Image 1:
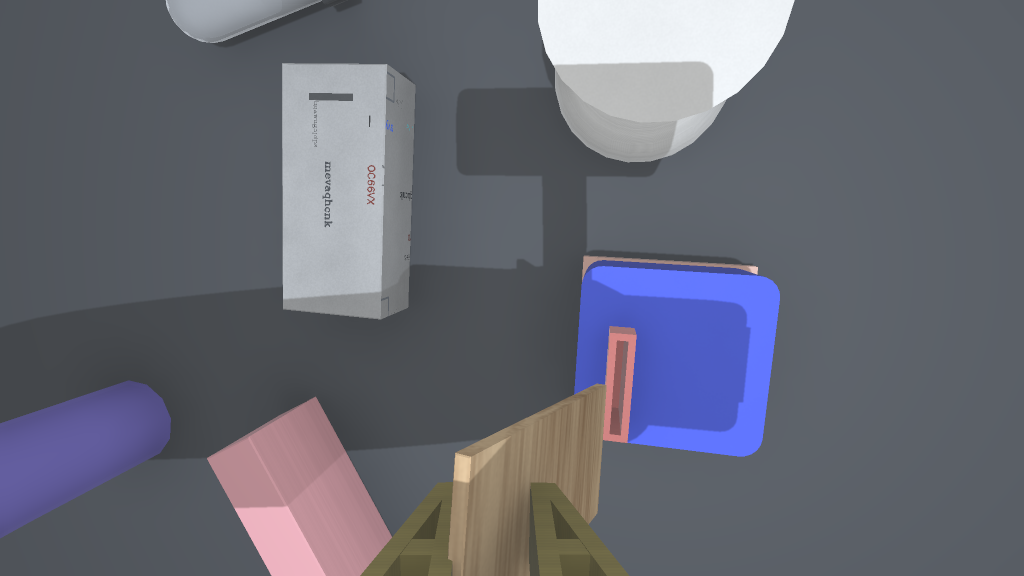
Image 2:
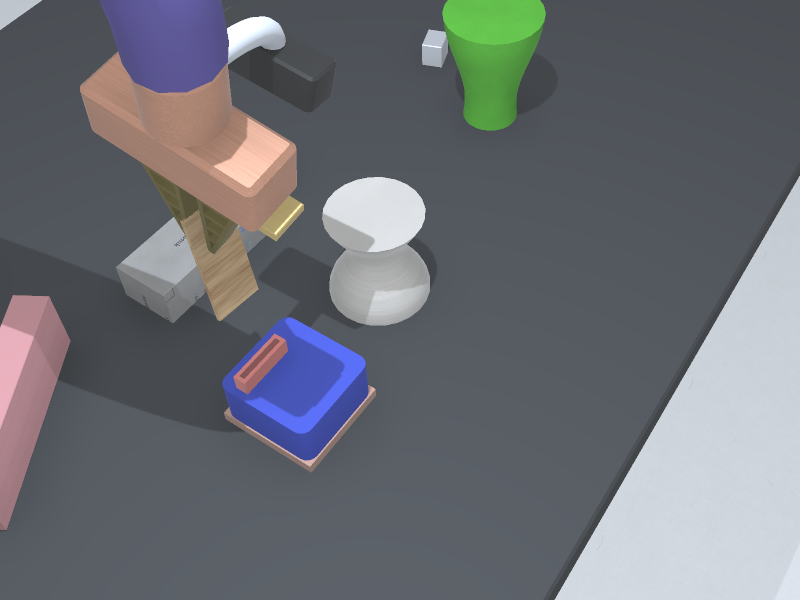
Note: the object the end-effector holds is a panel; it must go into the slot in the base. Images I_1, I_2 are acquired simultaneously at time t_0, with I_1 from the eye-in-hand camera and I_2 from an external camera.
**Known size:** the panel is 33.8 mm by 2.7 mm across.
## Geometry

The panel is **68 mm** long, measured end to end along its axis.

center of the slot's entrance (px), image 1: (618, 388)
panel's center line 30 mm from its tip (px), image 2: (223, 262)
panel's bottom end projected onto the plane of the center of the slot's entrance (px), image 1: (599, 387)
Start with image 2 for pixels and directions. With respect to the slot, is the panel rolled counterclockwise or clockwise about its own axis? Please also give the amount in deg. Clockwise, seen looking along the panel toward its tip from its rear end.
counterclockwise, 1°
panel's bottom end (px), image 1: (597, 447)
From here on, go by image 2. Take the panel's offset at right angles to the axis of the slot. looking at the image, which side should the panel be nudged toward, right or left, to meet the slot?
right
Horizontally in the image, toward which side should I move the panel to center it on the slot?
The right.
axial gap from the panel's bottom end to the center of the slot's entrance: 49 mm
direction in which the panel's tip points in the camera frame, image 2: [0.20, 0.80, 0.56]
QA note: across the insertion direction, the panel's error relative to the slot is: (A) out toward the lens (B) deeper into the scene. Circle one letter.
B
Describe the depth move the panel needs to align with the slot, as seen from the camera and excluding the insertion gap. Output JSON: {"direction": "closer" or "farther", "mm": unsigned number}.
{"direction": "closer", "mm": 5}
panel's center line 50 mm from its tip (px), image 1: (512, 522)
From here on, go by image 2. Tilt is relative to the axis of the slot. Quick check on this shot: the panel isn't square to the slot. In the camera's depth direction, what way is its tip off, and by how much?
Toward the camera, 18°
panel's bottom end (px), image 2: (238, 304)
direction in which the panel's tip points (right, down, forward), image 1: [0.45, 0.03, 0.89]
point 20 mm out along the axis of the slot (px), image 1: (620, 408)
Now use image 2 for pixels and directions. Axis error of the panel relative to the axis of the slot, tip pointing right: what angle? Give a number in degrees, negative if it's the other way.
4
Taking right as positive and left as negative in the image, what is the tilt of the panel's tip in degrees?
4°
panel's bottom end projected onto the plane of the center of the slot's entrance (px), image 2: (251, 353)
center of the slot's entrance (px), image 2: (259, 358)
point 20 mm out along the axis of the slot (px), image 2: (255, 339)
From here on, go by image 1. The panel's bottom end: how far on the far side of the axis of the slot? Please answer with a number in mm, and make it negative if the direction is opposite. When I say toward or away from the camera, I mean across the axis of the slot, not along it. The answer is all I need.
0
